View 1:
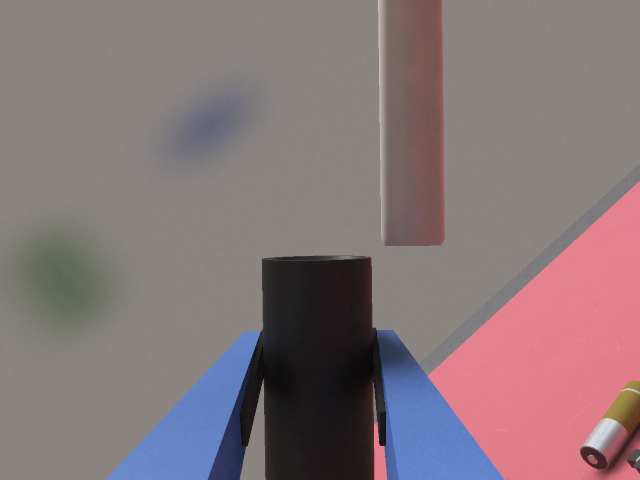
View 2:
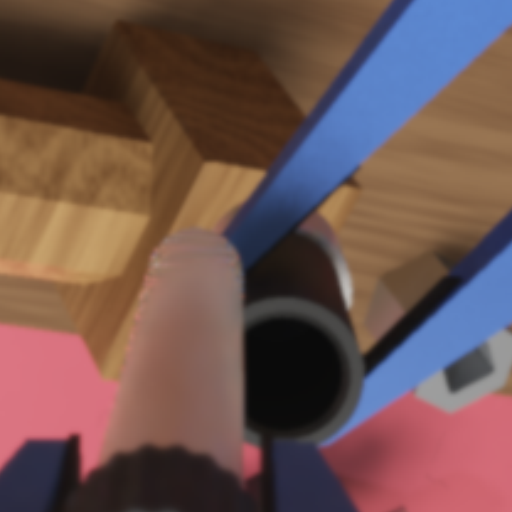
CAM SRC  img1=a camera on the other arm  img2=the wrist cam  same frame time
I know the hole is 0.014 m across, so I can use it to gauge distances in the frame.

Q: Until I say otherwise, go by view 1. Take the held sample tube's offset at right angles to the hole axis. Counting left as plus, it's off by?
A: -16.6 mm
